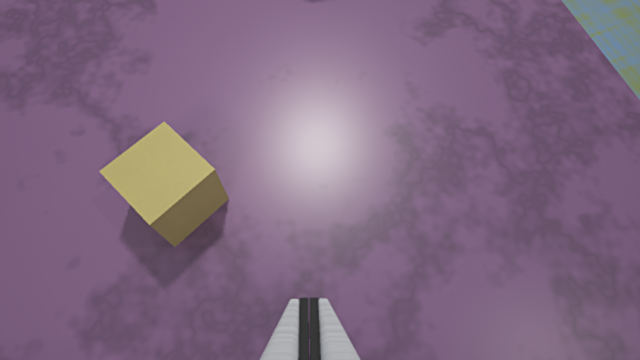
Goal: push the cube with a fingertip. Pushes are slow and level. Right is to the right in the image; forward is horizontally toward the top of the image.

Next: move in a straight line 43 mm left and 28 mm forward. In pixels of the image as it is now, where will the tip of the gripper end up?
(152, 217)

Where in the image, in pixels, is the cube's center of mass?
(169, 186)

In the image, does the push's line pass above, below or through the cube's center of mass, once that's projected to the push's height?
Below it

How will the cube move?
It slides, and turns clockwise by about 35° (seen from above).
